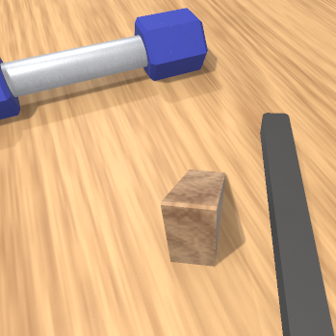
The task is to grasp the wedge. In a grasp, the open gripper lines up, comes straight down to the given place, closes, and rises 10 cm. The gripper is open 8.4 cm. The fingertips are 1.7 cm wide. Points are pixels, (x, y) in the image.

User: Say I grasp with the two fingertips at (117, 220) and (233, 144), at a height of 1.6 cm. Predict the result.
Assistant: It slips out of the fingers as they lift.
